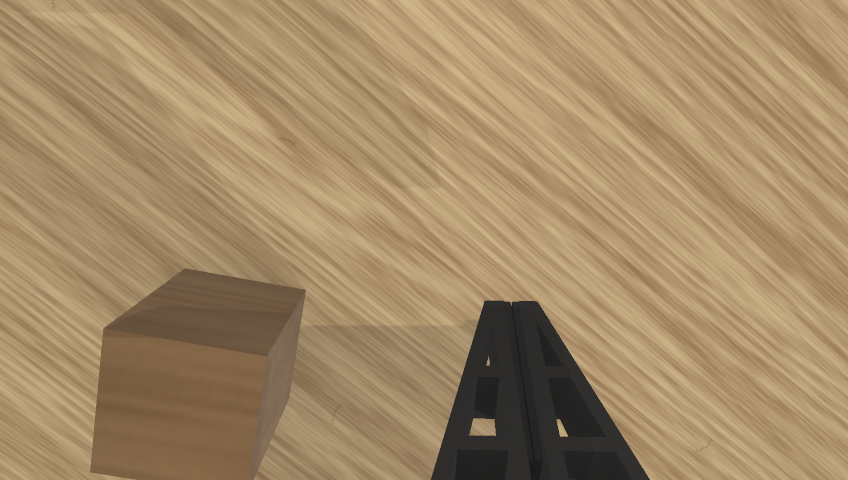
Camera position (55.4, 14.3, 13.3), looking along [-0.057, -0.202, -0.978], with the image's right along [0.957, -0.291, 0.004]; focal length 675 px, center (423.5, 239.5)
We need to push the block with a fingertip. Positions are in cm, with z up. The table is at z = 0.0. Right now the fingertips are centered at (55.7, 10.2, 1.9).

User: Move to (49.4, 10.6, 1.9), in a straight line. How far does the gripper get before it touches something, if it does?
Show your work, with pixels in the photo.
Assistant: Path of the gripper's tip: (508, 317) to (162, 394)
Height above the table: 1.9 cm to 1.9 cm
After 3.4 cm, a finger hits the block at (254, 413).
Answer: About 3.4 cm
